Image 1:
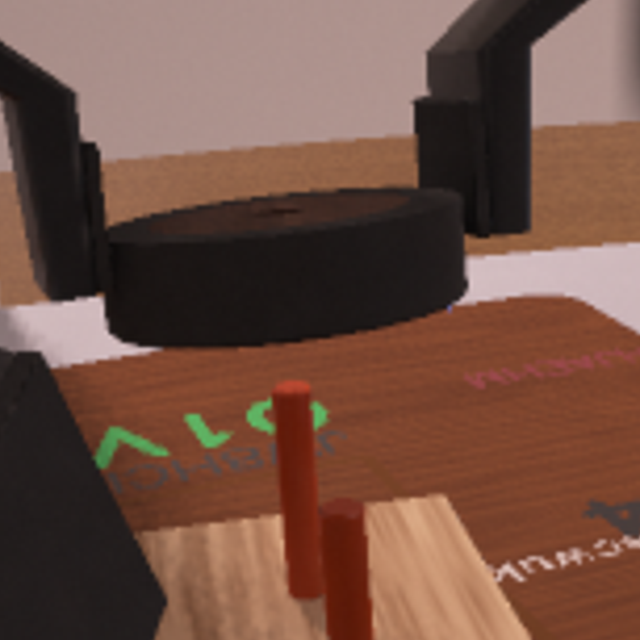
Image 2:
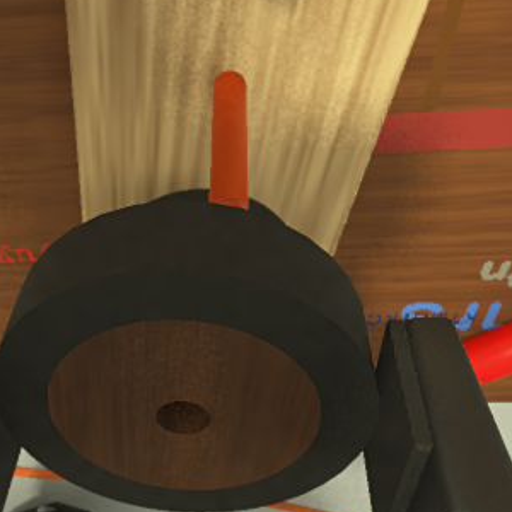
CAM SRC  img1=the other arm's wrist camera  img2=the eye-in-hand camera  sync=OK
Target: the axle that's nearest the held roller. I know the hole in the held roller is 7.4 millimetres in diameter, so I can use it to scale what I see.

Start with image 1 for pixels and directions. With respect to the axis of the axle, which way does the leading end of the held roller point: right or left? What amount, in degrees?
3 degrees right
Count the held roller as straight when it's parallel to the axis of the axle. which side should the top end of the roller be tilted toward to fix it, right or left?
right
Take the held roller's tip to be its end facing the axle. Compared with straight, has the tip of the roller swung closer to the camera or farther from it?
closer
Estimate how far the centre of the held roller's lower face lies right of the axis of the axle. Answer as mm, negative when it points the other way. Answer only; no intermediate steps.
-5.9
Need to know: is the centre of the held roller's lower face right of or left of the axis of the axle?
Left
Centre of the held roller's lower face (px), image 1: [287, 309]
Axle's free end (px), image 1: [340, 506]
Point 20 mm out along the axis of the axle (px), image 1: [333, 377]
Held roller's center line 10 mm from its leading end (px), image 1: [280, 238]
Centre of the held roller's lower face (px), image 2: [189, 345]
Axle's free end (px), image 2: [228, 215]
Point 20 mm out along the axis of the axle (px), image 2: [227, 300]
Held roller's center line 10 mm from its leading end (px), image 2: [184, 396]
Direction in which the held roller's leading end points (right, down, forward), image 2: [0.07, -0.73, 0.68]
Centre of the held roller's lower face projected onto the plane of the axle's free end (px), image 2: [196, 207]
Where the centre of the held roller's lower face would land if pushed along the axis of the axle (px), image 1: [300, 508]
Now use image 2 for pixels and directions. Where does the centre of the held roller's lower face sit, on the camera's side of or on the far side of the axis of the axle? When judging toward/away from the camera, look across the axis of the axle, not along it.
Camera's side
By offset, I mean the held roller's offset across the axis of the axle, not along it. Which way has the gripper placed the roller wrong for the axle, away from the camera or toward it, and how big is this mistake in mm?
Toward the camera, 1.6 mm.
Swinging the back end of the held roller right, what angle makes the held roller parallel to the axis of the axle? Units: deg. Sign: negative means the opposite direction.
1
